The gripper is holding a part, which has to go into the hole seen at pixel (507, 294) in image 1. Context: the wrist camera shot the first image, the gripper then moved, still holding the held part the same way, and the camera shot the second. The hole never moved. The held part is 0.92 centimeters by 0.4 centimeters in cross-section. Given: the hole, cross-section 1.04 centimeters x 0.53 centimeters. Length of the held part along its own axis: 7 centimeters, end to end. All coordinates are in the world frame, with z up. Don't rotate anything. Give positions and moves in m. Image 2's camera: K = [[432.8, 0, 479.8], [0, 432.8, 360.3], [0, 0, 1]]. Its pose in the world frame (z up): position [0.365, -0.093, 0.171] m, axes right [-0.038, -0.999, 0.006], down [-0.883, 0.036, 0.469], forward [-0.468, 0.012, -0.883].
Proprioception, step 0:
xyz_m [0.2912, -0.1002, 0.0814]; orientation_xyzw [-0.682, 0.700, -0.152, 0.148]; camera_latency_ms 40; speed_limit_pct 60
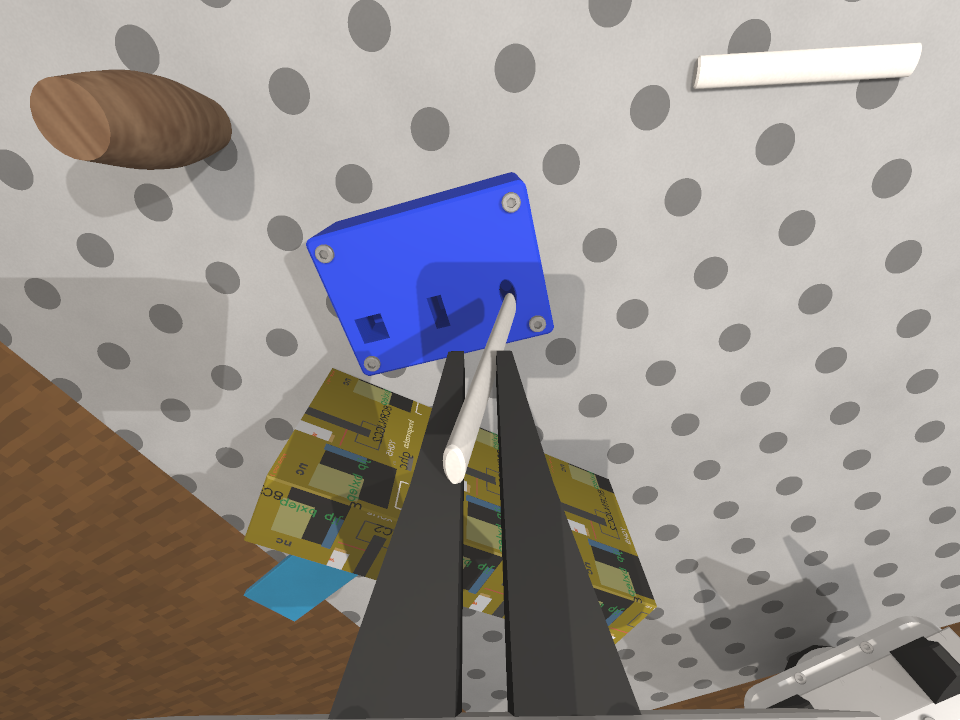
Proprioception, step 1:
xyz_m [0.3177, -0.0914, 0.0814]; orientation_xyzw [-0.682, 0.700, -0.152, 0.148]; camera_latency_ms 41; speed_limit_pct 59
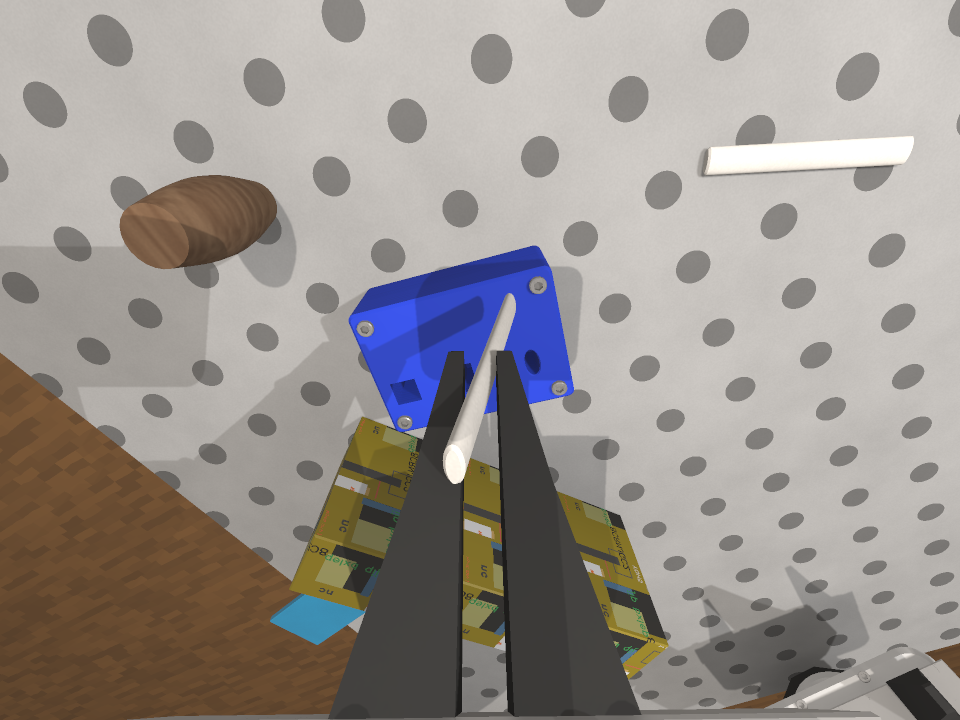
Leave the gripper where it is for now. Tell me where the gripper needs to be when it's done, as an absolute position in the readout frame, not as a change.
[0.3177, -0.0914, 0.0814]

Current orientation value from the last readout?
[-0.682, 0.700, -0.152, 0.148]

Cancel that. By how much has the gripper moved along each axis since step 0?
[0.0265, 0.0088, 0.0000]
